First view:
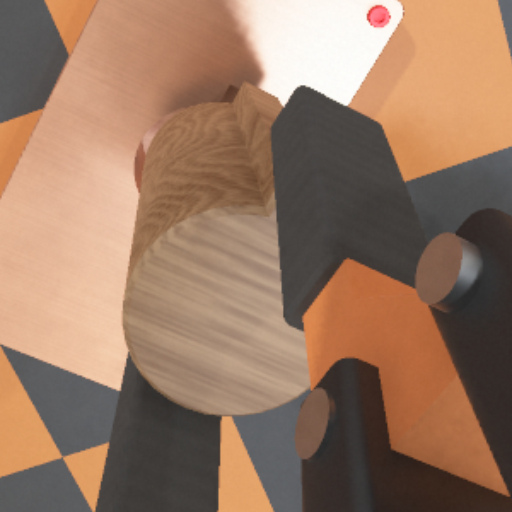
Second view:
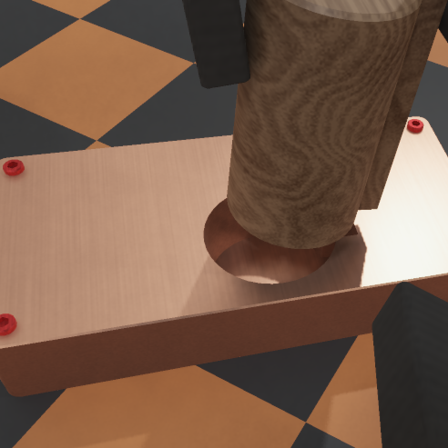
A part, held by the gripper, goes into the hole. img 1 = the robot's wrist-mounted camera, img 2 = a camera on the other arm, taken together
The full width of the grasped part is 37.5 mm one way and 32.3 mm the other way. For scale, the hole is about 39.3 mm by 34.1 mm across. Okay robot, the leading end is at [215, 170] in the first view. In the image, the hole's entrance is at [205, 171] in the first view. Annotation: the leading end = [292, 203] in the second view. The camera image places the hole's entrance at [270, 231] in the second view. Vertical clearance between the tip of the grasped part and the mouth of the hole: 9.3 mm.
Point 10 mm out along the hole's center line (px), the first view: [204, 190]
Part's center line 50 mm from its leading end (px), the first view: [234, 283]
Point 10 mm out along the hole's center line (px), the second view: [270, 204]
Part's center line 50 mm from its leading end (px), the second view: [329, 17]
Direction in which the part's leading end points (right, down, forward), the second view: [-0.20, 0.66, 0.72]
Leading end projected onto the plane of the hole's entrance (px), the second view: [291, 229]
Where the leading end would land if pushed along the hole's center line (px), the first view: [215, 152]
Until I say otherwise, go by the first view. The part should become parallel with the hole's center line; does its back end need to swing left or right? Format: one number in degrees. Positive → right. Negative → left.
-3
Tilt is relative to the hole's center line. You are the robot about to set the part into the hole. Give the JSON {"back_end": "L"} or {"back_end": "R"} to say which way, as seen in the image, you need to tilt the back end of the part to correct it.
{"back_end": "L"}
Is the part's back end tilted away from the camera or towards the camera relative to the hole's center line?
Towards
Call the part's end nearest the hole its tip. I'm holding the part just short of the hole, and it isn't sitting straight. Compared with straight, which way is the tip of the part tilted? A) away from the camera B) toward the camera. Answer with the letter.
A
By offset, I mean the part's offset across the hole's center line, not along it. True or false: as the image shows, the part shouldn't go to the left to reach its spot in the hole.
False
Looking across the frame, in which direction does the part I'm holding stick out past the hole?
To the right.
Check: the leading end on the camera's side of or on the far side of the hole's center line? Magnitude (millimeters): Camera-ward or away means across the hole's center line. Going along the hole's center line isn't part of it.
Camera's side, 4.7 mm
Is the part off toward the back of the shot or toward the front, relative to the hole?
Toward the front
